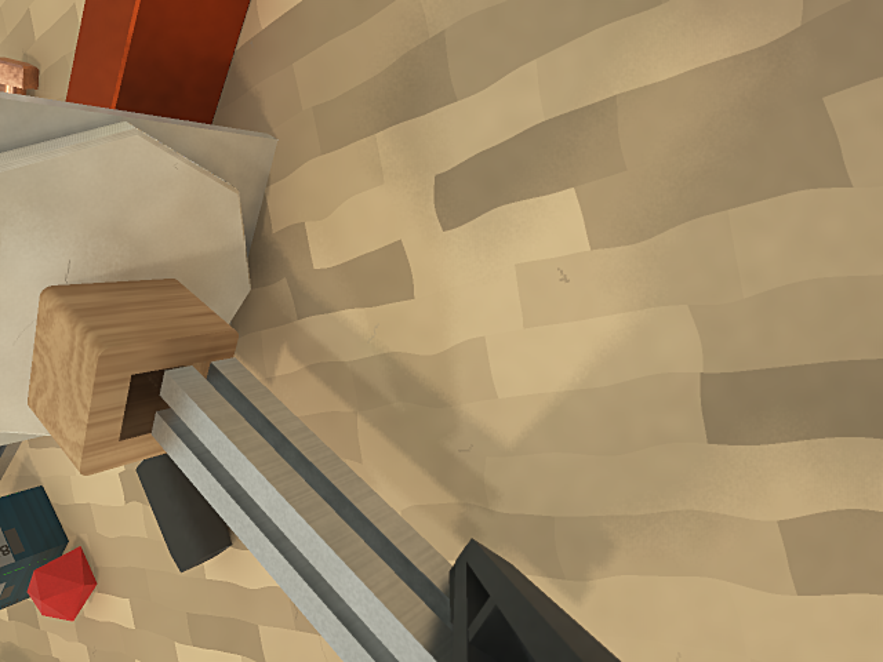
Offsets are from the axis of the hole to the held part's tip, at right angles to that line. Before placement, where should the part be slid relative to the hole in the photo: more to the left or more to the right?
It should be slid more to the left.
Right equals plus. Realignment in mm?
-4.8 mm
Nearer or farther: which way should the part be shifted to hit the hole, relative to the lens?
Farther
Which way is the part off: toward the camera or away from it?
Toward the camera, 0.8 mm.
